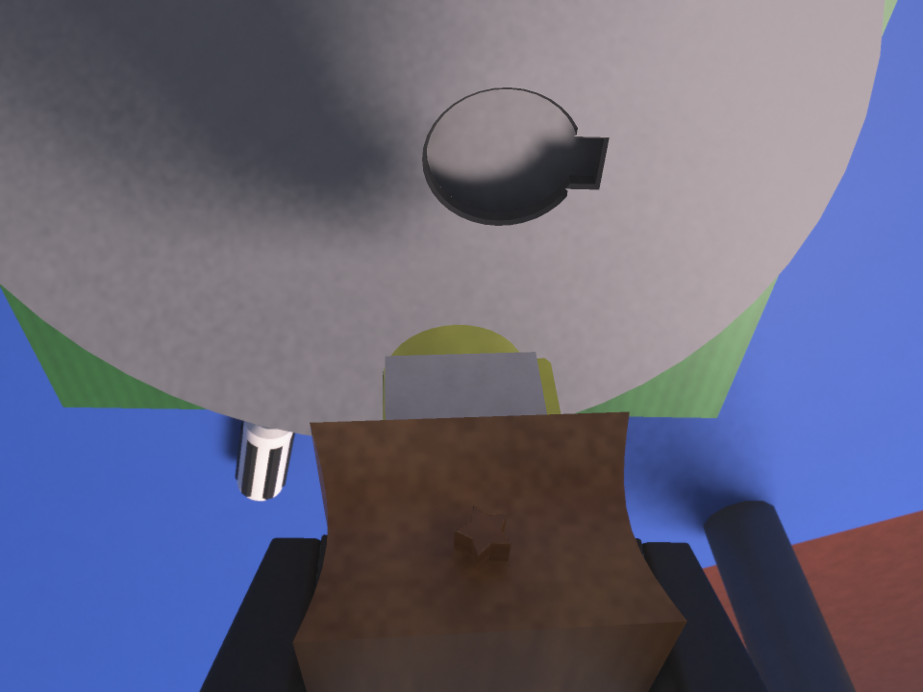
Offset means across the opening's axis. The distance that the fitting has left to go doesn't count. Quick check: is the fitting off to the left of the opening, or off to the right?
It's off to the left.

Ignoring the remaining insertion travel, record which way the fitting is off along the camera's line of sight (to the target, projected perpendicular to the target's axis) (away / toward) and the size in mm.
Away, 17.1 mm

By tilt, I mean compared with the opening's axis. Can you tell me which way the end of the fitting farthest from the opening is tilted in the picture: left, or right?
Right

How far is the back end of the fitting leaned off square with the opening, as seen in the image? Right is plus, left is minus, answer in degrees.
4°

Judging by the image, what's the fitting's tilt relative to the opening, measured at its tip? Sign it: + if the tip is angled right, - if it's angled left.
-4°
